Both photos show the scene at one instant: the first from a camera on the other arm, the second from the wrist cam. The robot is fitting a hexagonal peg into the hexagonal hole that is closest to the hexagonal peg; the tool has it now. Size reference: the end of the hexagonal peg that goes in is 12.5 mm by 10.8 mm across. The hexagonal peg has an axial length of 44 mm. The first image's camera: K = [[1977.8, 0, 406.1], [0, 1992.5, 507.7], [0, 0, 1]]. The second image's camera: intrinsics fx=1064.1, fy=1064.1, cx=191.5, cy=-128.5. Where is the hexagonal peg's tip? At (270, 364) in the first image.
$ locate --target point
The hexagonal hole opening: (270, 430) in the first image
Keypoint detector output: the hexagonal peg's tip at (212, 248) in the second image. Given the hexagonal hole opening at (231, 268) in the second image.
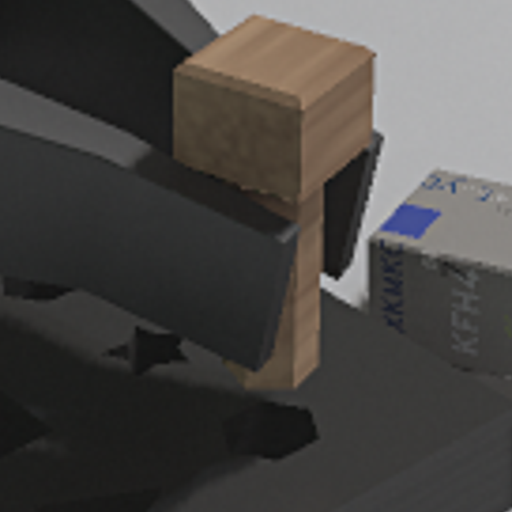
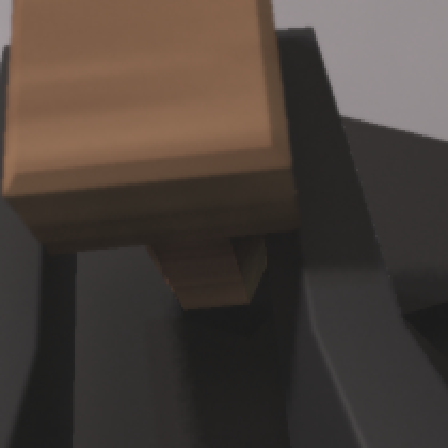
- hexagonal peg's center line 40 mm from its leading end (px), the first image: (275, 85)
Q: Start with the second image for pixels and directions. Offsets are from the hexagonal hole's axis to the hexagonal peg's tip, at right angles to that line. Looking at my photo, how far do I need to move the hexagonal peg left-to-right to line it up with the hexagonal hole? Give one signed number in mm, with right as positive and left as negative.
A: +1.3 mm
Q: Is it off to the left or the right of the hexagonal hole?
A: left
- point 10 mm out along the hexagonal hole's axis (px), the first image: (265, 368)
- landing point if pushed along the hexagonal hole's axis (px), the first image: (274, 424)
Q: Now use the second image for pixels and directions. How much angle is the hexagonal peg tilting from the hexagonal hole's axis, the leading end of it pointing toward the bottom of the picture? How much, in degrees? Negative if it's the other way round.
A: 4
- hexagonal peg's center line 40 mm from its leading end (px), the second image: (148, 70)
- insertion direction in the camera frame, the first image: [0.02, 0.78, 0.62]
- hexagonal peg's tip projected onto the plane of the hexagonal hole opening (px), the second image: (218, 270)
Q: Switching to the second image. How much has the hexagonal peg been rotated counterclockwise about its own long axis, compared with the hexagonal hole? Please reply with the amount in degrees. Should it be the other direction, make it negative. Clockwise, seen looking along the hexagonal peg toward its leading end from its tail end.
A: 20
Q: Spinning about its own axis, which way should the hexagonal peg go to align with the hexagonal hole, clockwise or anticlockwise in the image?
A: It should go clockwise.
